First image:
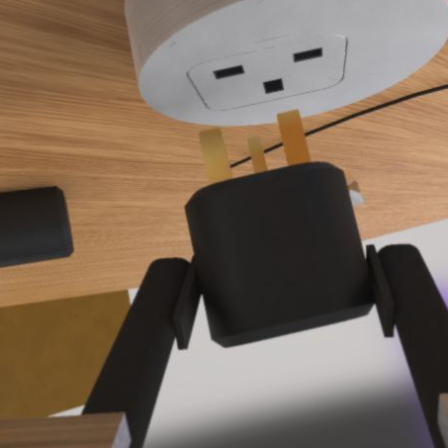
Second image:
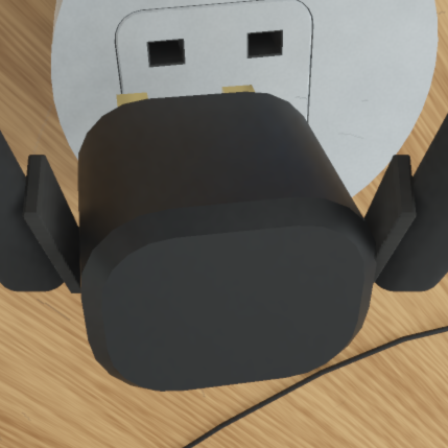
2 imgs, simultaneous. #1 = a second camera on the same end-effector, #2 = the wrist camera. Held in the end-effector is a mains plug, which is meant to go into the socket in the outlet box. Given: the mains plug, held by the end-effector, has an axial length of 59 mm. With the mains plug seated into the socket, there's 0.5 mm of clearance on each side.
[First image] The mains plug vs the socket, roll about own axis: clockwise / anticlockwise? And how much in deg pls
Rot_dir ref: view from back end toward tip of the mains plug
clockwise, 2 degrees
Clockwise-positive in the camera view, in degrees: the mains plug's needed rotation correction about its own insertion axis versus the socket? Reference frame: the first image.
-2°
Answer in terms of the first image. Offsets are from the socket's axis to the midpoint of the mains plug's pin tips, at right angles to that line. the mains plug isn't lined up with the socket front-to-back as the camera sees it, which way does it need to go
forward, toward the camera
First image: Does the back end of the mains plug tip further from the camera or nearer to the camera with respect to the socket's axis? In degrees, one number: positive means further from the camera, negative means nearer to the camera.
-1
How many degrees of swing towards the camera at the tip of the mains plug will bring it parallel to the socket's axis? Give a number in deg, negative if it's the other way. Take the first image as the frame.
1
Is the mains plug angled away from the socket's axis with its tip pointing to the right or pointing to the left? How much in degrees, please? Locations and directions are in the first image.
left, 1 degree
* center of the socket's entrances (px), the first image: [271, 76]
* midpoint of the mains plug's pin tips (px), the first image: [252, 132]
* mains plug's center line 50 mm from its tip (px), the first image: [289, 299]
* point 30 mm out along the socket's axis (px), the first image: [292, 176]
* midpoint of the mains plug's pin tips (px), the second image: [186, 138]
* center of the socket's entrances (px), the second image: [217, 89]
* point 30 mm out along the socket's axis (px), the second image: [239, 154]
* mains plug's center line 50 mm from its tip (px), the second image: [225, 279]
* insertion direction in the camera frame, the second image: [-0.15, -0.63, 0.76]
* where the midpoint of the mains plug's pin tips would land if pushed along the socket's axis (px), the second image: [179, 110]
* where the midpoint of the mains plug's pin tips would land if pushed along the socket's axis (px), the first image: [243, 89]
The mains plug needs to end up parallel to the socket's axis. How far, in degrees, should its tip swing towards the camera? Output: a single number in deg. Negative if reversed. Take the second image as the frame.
1
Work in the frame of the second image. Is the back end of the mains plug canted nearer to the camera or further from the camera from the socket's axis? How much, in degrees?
nearer, 1 degree
